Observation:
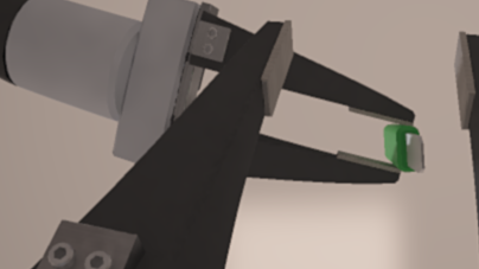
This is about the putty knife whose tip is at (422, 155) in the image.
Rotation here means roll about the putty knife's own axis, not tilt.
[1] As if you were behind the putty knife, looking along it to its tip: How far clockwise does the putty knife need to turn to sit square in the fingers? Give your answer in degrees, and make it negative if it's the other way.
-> -17
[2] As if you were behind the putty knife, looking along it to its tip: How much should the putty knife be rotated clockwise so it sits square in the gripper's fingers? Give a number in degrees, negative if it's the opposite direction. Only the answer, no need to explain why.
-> -17
